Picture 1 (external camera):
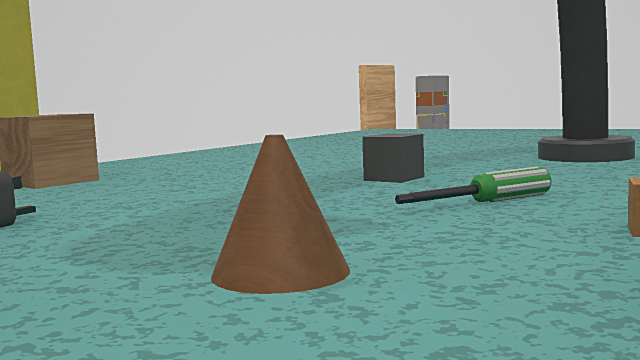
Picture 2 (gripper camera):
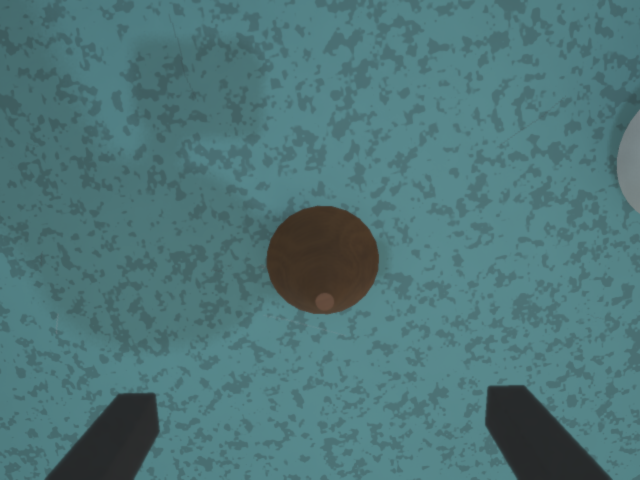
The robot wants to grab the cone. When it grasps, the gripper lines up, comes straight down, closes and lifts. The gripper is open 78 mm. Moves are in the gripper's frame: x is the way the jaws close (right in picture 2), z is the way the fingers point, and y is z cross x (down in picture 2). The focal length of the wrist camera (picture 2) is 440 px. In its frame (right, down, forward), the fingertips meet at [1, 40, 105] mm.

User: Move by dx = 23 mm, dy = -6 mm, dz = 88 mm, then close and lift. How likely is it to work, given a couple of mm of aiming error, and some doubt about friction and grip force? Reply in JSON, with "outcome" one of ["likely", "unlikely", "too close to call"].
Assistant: {"outcome": "too close to call"}

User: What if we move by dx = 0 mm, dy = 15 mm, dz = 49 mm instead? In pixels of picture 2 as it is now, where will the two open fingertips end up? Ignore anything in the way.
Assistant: [210, 368] and [431, 363]

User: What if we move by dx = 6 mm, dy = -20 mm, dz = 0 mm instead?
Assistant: [177, 335] and [520, 328]

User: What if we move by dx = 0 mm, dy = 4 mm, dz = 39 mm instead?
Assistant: [201, 351] and [440, 346]

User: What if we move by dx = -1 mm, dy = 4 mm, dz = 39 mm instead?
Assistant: [197, 350] and [436, 345]

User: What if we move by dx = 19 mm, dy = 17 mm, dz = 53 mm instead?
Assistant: [266, 366] and [481, 361]

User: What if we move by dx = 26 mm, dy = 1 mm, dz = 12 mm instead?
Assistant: [273, 385] and [567, 379]

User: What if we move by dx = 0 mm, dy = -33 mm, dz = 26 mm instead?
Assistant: [178, 251] and [458, 246]
